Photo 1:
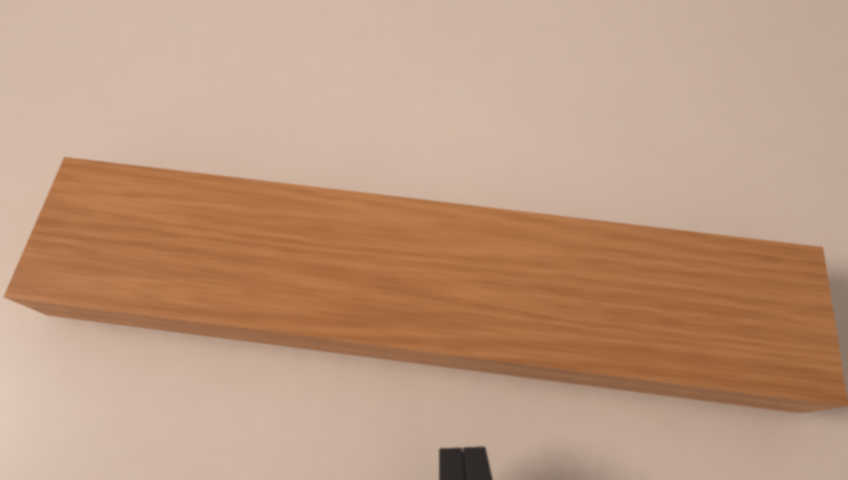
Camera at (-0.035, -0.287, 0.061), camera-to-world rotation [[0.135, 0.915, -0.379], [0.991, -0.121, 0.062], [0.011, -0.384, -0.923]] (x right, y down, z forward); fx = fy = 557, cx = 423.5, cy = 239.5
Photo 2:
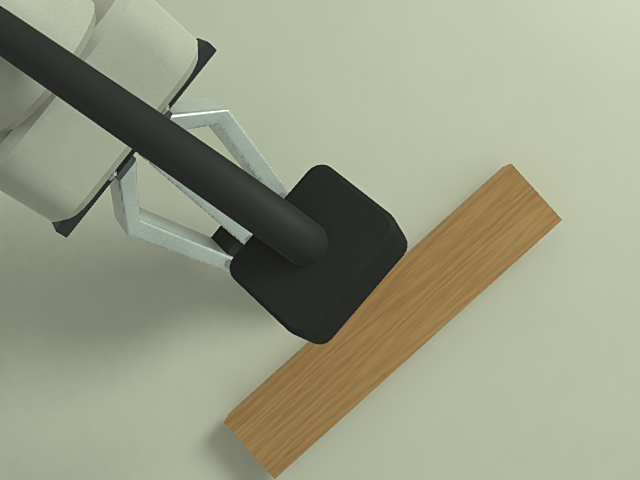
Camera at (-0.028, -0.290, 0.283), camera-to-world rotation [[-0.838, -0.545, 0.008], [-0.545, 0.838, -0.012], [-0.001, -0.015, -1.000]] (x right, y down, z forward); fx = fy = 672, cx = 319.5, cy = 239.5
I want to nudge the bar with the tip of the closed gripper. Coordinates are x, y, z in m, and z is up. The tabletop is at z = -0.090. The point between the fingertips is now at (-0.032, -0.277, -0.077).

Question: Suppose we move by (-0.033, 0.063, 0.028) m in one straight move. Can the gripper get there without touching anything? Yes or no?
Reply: Yes

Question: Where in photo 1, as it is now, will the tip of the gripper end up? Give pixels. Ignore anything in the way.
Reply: (741, 266)

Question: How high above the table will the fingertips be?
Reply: 0.041 m
